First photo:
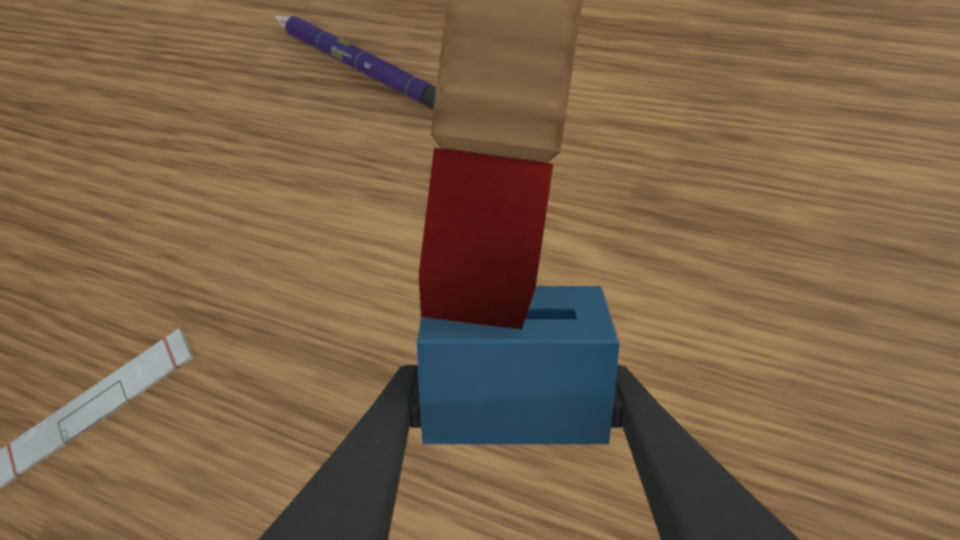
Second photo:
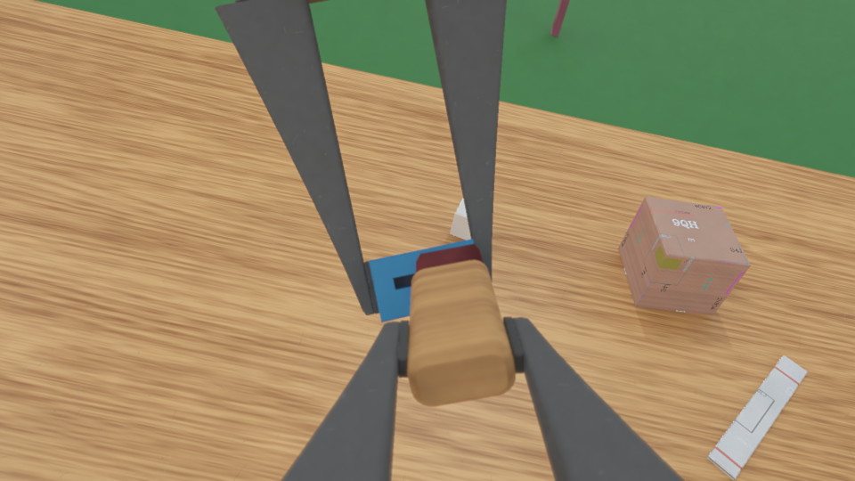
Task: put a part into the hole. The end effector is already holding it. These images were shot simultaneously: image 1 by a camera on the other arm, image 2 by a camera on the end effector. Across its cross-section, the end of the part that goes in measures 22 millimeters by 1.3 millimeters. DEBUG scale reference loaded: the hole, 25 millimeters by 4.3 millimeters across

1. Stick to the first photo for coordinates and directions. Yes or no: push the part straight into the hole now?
No. Swing the part's rear end 7 degrees left and 20 degrees closer to the camera, pivoting on its tip. Move the part 8.2 mm right and 8.2 mm farther from the camera. Then push it straight in.
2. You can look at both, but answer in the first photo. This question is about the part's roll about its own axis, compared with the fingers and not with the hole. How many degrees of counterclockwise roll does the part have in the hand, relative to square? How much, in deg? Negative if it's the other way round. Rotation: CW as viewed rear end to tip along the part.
9
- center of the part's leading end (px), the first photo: (471, 323)
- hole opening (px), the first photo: (513, 313)
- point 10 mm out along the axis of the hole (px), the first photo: (514, 269)
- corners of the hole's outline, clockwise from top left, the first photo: (451, 308), (574, 308), (577, 319), (450, 319)
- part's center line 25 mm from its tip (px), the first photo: (489, 191)
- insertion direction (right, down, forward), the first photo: [0.00, 0.89, 0.45]
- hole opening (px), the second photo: (428, 276)
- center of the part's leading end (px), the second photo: (447, 249)
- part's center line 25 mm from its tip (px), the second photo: (450, 275)
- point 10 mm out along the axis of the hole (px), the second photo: (430, 276)
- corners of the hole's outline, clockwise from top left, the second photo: (392, 278), (461, 263), (463, 275), (395, 290)
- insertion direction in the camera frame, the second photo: [-0.08, 0.05, 1.00]
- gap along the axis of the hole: 2.7 mm
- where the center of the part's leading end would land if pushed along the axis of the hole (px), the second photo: (446, 249)
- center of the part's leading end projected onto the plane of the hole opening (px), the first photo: (471, 335)
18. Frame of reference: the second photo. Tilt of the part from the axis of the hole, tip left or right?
right
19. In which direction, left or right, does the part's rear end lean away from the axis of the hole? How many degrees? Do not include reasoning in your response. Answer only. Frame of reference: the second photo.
3 degrees left
